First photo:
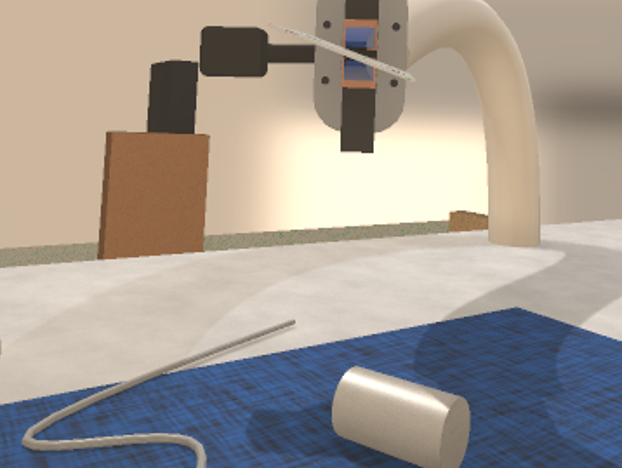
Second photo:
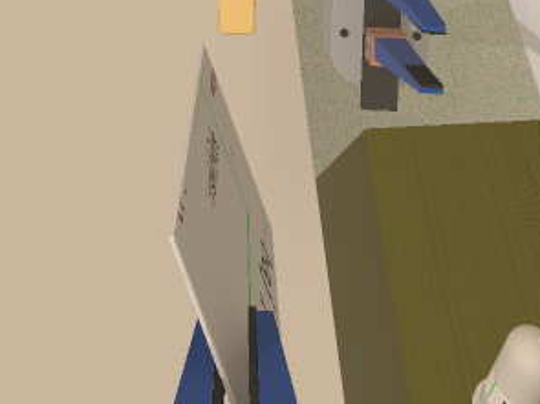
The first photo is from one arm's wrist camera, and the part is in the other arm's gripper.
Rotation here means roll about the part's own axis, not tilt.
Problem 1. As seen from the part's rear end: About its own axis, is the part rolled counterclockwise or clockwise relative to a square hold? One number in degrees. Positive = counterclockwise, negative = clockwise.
19
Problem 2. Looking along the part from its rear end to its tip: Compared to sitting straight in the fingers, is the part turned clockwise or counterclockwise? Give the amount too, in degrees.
counterclockwise, 19 degrees
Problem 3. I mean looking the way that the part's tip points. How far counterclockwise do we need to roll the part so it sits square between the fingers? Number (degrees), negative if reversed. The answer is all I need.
-19
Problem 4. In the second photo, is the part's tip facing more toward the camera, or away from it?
away
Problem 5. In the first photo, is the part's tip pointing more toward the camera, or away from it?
toward
